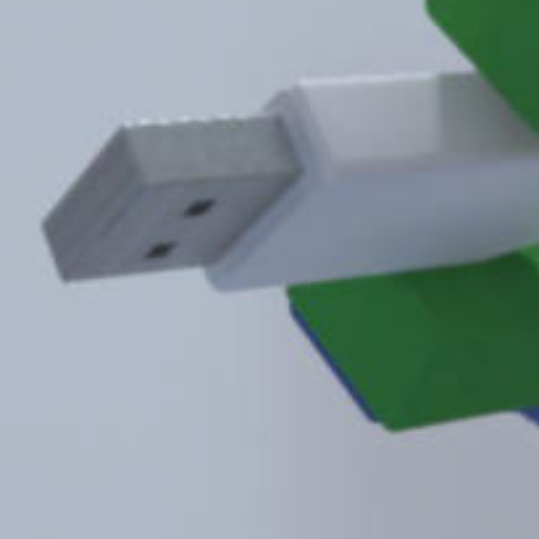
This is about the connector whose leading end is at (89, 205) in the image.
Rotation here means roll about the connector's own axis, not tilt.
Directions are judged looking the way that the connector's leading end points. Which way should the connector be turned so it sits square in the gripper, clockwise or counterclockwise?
clockwise
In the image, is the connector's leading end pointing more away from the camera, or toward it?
toward
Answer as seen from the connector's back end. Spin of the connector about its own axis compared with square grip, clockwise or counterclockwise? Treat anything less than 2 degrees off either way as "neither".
counterclockwise
